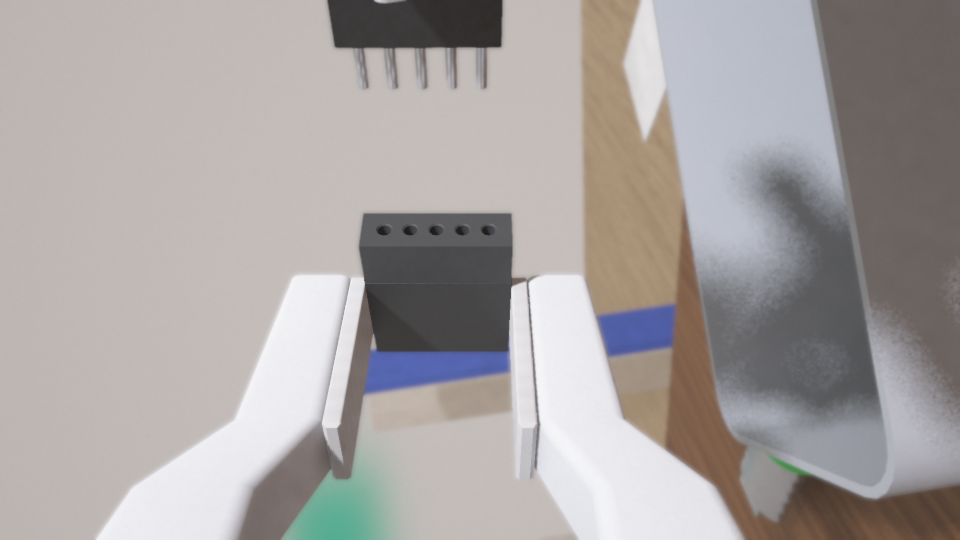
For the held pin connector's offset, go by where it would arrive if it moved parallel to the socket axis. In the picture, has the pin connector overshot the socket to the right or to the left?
It has overshot to the left.
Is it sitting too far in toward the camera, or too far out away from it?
Too far out away from it
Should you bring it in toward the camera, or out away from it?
In toward the camera
